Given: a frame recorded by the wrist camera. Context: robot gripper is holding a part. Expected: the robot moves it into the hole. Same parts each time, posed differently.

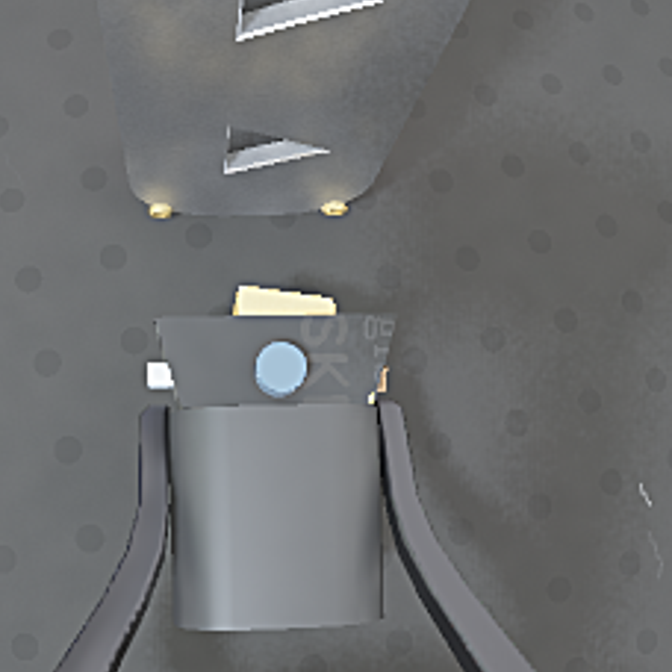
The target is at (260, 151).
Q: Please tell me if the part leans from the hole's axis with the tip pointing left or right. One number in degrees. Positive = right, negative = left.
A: 0

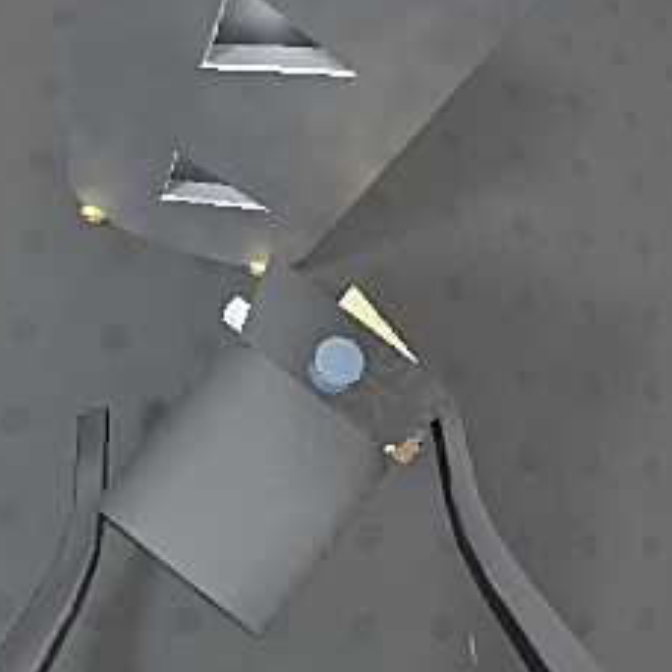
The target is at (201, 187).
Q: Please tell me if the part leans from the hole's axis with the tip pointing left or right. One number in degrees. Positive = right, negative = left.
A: +22

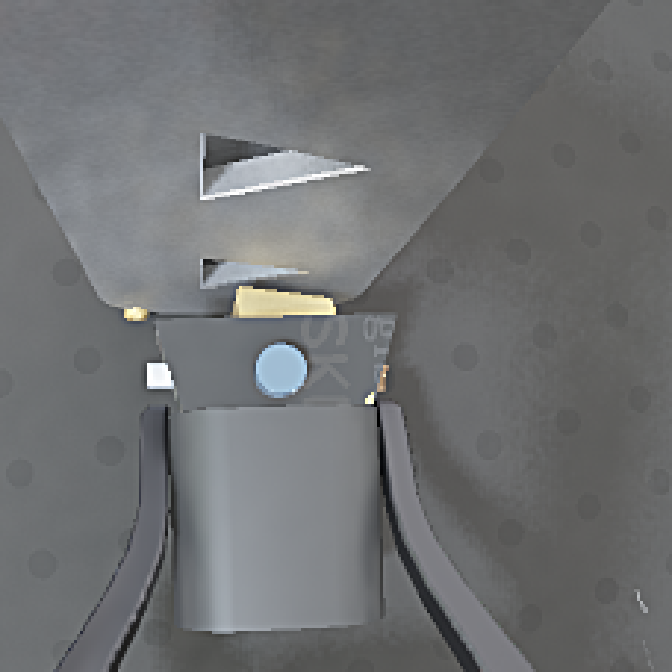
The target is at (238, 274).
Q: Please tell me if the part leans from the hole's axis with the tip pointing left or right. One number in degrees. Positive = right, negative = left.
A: 0

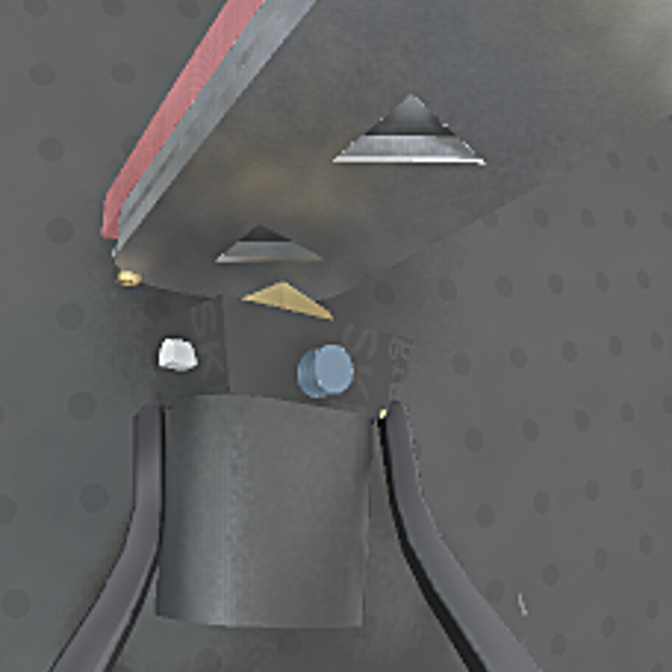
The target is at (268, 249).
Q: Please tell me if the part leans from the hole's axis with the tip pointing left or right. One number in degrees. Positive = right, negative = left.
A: 0

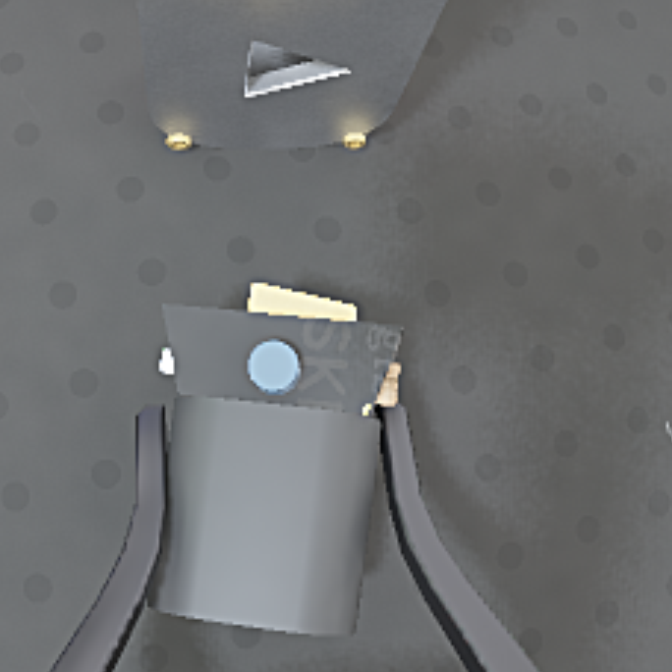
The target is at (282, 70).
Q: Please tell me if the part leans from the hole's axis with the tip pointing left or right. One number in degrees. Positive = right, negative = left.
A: +9

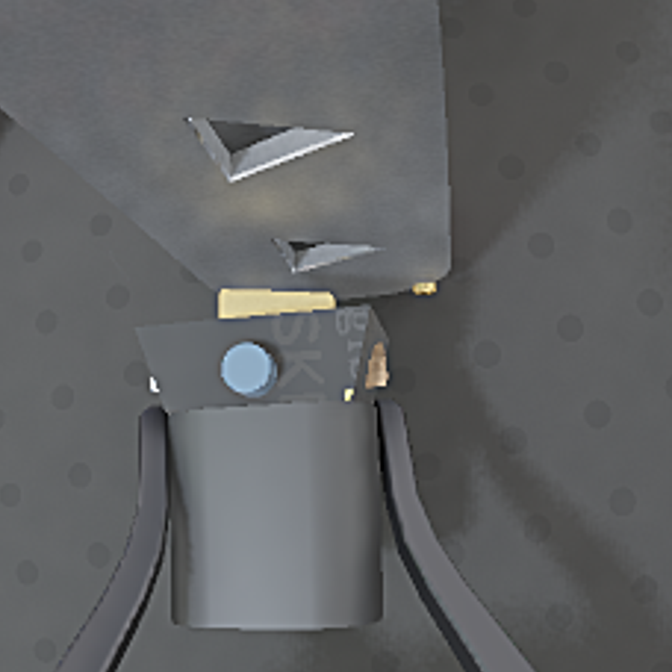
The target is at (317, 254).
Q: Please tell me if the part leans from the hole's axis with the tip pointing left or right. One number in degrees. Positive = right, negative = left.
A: 0

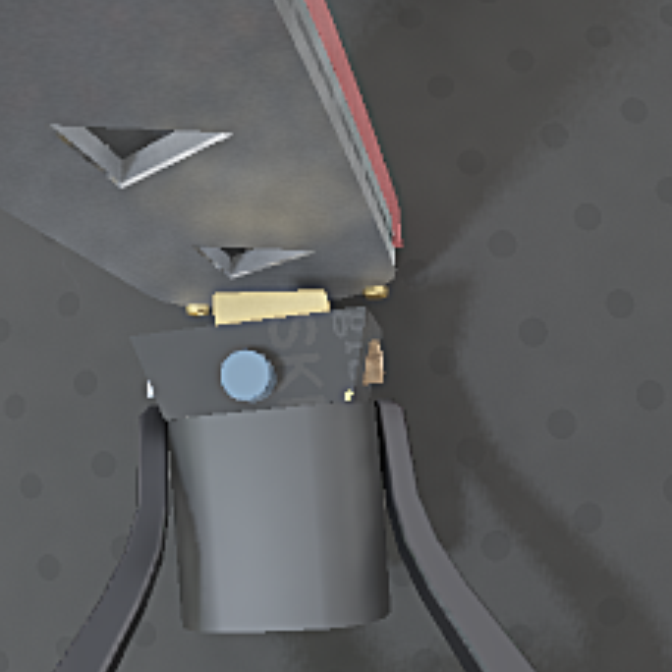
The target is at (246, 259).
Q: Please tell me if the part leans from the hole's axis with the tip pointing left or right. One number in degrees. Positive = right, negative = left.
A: -3

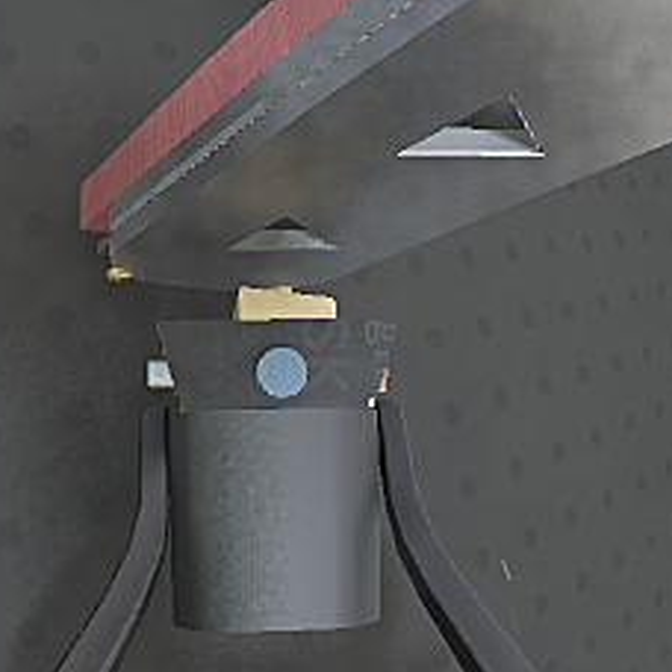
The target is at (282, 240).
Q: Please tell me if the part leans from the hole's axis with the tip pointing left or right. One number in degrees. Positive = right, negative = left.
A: +1
